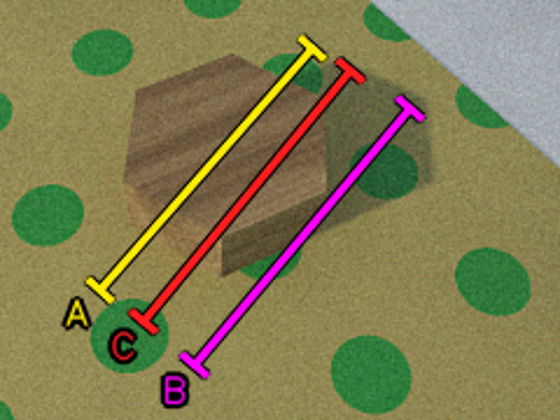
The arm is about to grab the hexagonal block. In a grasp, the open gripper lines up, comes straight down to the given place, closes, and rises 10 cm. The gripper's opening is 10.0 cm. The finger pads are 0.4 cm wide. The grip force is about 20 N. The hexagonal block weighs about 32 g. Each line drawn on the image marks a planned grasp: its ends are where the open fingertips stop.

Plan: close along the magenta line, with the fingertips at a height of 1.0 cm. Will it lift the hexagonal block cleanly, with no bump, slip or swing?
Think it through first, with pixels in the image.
Open fingertips: (194, 365) and (410, 108)
Way in: clear.
The fingers overlap it by 1.3 cm from their tips.
They only catch its edge, so the first finger pushes it aside.
Answer: No
